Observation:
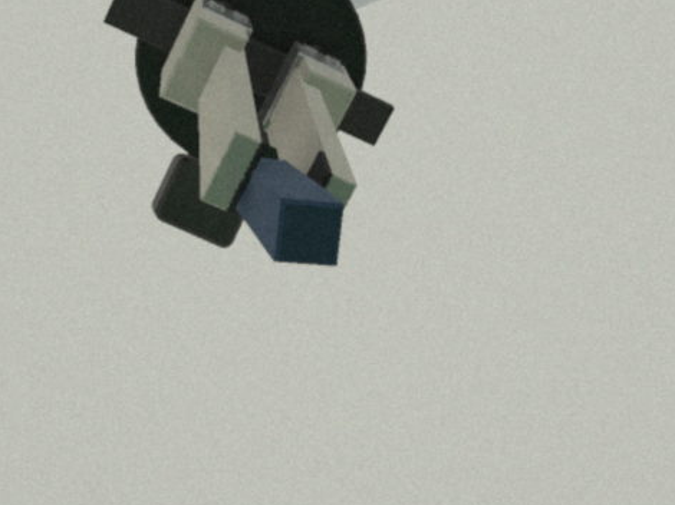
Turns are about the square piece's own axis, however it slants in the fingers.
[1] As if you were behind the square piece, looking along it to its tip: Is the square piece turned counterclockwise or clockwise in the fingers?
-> clockwise
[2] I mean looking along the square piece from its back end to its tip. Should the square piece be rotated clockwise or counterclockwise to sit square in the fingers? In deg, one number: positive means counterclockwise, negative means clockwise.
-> +18
